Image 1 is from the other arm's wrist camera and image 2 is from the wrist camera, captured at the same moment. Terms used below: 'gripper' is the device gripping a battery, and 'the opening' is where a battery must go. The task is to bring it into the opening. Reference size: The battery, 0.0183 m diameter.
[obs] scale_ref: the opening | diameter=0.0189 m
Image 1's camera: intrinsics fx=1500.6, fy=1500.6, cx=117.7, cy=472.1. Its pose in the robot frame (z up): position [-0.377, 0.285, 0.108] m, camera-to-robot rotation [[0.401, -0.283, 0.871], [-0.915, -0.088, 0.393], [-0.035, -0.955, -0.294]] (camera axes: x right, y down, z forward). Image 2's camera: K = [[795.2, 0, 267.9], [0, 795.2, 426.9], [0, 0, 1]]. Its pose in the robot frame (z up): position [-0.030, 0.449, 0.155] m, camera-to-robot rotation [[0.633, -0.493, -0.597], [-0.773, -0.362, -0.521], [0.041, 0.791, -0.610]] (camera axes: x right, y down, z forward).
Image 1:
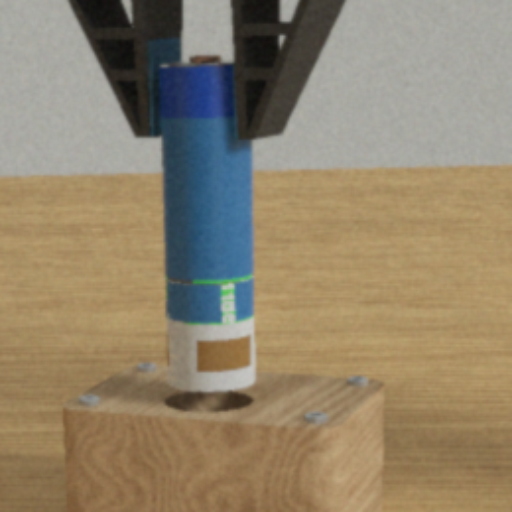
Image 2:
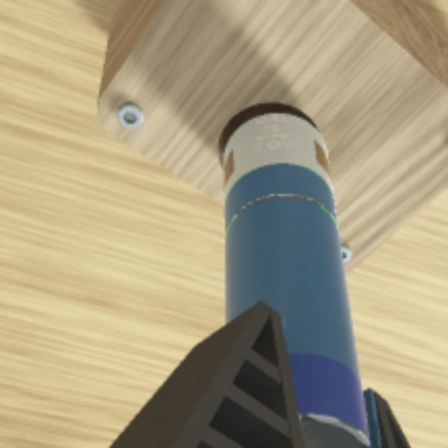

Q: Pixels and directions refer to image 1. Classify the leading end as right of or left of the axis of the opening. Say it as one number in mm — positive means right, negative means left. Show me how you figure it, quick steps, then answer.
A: Leading end at (211, 382), opening at (208, 401)
Gap along the axis ≈ 3.7 mm
Pushed straight in, it lands at (211, 399)
Its miss has a component of 2.7 px right
Scale that way ≈ 4.76 px/mm
Offset = 2.7 / 4.76 = 0.6 mm
Final answer: 0.6
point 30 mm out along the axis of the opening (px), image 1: (206, 258)
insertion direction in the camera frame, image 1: [0.03, 0.96, 0.29]
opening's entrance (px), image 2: (270, 151)
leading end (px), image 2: (275, 160)
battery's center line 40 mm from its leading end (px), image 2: (288, 321)
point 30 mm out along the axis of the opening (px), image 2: (278, 262)
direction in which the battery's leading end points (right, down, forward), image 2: [-0.04, -0.79, 0.61]
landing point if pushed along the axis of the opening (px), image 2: (274, 147)
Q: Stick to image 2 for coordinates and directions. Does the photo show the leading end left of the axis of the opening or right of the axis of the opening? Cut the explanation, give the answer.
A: right
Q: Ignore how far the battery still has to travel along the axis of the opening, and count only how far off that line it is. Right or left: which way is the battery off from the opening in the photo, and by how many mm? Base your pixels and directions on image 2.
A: Right, 0.9 mm
